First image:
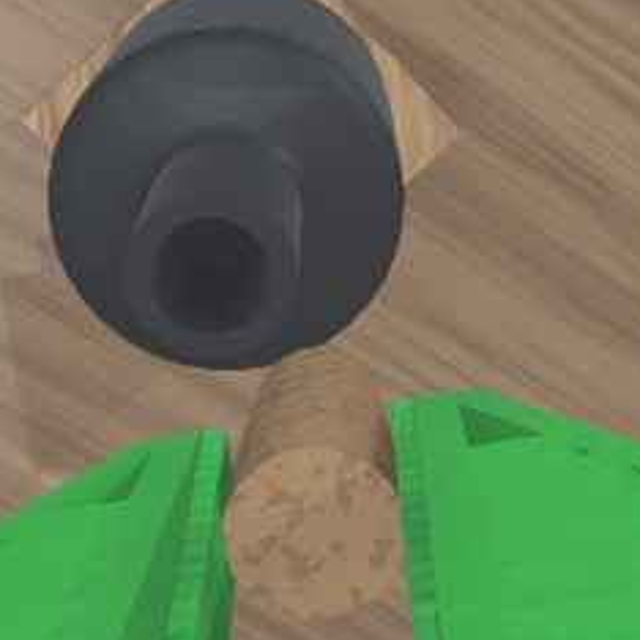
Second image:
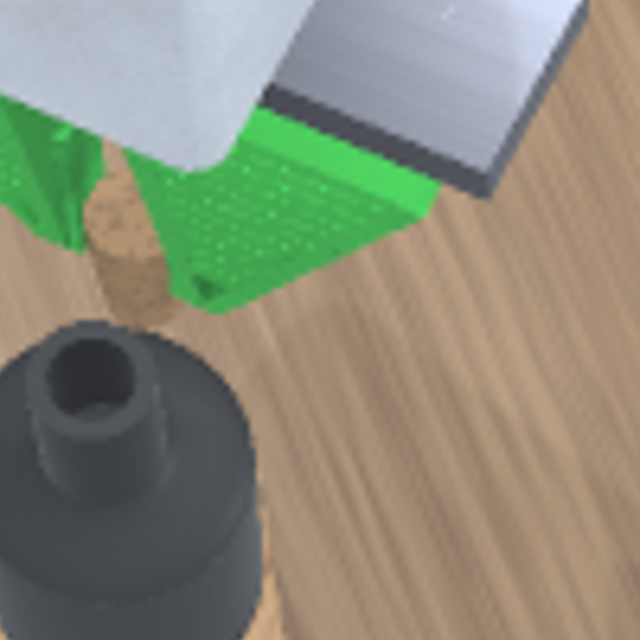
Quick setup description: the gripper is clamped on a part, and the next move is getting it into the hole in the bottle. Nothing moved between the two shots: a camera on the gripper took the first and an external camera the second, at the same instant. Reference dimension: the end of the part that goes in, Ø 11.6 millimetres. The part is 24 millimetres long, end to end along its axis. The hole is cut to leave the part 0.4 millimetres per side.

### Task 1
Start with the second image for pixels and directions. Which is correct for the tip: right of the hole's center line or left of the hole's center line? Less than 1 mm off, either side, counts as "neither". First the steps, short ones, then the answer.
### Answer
Tip at [145, 294], hole at [90, 379]
Gap along the axis ≈ 40.1 mm
Pushed straight in, it lands at [162, 416]
Its miss has a component of 64.9 px right
Scale that way ≈ 7.43 px/mm
Offset = 64.9 / 7.43 = 8.7 mm
Final answer: Right
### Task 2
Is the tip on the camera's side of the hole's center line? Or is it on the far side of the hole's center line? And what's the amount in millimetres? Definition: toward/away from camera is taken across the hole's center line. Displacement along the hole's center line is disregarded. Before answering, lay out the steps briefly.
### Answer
The second image: tip at [145, 294], hole at [90, 379]
The first image: tip at [318, 406], hole at [210, 275]
Let g be the gap along the axis, d the offset away from the second image's camera, and s the offset to the right in the second image
s ≈ 8.7 mm
In the second image it looks 9.4 mm out along the axis: 0.4 g + 0.92 d - 0.02 s = 9.4
In the first image it looks 8.4 mm out along the axis: 0.3 g - 0.51 d - 0.81 s = 8.4
Solving: g = 39.8 mm, d = -6.9 mm
Final answer: Camera's side, 6.9 mm
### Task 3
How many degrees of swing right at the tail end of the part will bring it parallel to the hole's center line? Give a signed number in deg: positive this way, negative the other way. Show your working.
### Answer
Tip at [145, 294]
20 mm back along its center line: [135, 226]
If it were straight, that would be at [136, 227]
The difference has a component of 0.4 px left
At about 8.31 px/mm, that's 0.4 / 8.31 = 0.0 mm
Its tail end leans asin(0.0 / 20) = 0° that way
Final answer: 0
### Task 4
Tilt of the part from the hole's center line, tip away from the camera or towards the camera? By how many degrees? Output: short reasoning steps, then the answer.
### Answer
If it were straight, the part would be seen about 25° from end-on
It's seen about 25° from end-on
Its tail end leans 25 - 25 = 0°
Final answer: 0°
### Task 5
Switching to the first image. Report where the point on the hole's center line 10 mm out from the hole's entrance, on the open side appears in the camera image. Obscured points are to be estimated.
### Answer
[204, 305]
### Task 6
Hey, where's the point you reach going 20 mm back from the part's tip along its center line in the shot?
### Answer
[315, 511]
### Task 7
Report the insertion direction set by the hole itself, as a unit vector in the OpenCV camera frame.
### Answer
[-0.06, -0.24, 0.97]
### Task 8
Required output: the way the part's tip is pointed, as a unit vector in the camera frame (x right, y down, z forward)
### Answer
[-0.06, -0.24, 0.97]
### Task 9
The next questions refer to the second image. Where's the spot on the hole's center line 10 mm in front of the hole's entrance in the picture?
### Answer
[85, 349]
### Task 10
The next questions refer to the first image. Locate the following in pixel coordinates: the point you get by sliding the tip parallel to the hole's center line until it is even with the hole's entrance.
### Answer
[320, 265]
